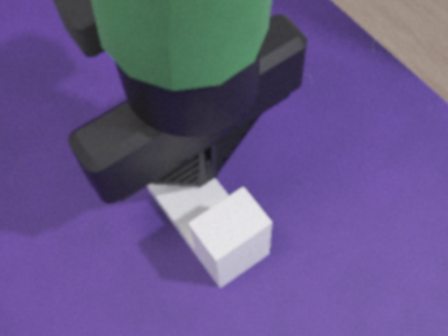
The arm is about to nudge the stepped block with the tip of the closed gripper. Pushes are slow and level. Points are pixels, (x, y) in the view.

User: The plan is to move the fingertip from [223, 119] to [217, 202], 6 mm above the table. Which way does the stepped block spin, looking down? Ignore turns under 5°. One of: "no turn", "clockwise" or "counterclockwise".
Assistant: counterclockwise
